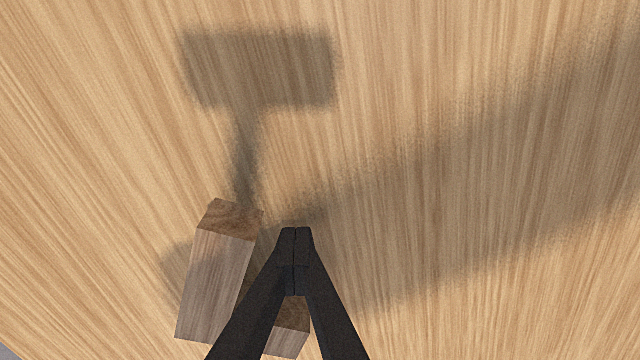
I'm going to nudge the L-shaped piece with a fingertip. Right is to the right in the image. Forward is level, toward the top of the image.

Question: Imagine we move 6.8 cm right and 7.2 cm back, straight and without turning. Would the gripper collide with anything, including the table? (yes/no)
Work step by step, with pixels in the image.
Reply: Path of the gripper's tip: (296, 240) to (399, 322)
Height above the table: 0.9 cm to 0.9 cm
Nothing is in the way.
Answer: no
